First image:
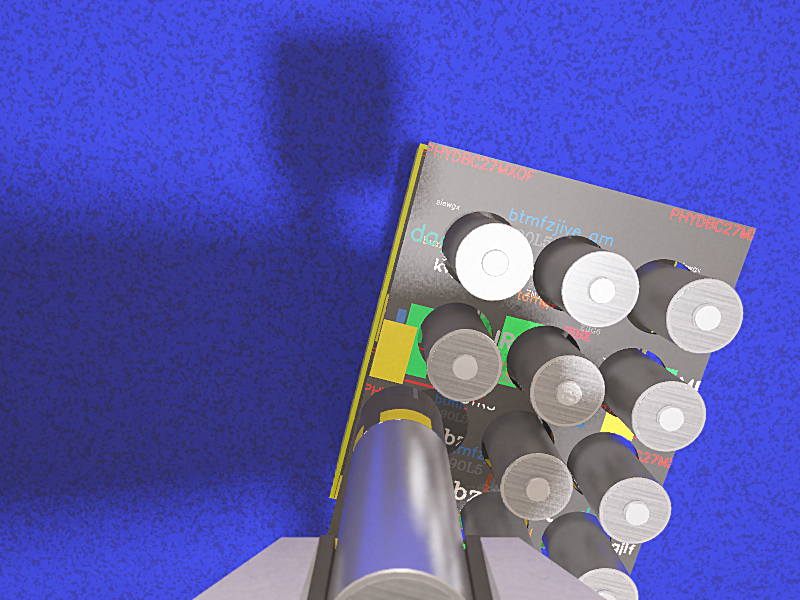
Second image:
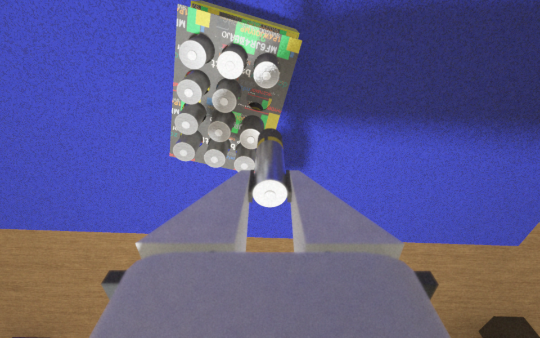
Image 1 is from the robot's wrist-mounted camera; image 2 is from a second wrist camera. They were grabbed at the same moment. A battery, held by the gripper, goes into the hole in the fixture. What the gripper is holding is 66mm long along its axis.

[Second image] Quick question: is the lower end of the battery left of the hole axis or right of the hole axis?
Right
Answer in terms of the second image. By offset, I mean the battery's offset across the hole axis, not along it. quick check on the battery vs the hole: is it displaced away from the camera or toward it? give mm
away from the camera, 16 mm
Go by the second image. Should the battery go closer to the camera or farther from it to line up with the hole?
Closer
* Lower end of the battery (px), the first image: (400,425)
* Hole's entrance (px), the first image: (431,424)
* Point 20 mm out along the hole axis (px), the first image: (435,454)
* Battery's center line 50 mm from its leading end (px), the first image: (400,563)
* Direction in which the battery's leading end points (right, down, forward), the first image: [0.00, -0.19, 0.98]
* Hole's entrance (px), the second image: (259,98)
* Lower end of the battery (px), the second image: (269,139)
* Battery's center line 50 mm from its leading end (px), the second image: (269,178)
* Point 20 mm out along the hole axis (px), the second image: (258,107)
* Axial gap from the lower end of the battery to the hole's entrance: 42 mm
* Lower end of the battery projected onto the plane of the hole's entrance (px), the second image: (269,117)
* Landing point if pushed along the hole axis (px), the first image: (400,368)
